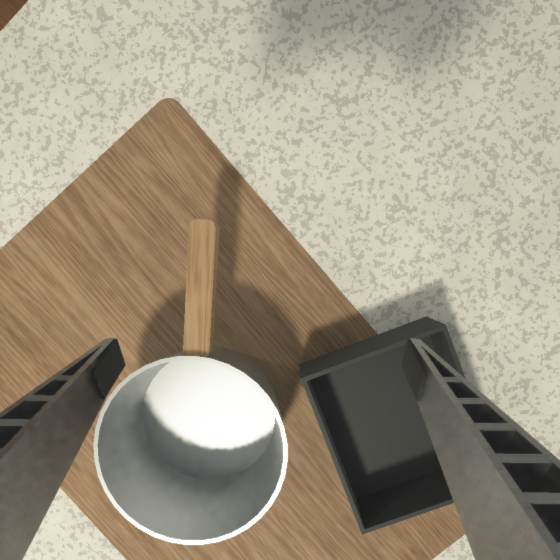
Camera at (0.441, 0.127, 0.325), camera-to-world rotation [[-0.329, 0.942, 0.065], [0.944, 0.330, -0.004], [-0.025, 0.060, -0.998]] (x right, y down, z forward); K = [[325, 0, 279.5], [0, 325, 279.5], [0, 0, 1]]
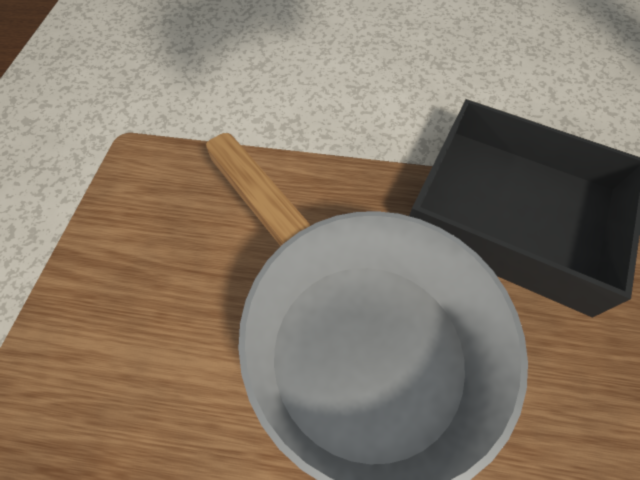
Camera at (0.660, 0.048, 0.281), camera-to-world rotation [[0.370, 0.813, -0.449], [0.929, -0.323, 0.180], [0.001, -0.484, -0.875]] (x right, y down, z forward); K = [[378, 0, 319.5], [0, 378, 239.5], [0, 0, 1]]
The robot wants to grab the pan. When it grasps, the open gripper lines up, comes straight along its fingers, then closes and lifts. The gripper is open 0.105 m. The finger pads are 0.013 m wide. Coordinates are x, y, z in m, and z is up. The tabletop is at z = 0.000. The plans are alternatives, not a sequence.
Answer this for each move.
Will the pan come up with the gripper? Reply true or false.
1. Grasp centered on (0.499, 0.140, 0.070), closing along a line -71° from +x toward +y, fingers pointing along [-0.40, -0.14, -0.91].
false
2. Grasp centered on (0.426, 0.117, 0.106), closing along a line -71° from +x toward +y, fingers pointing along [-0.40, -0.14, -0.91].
false
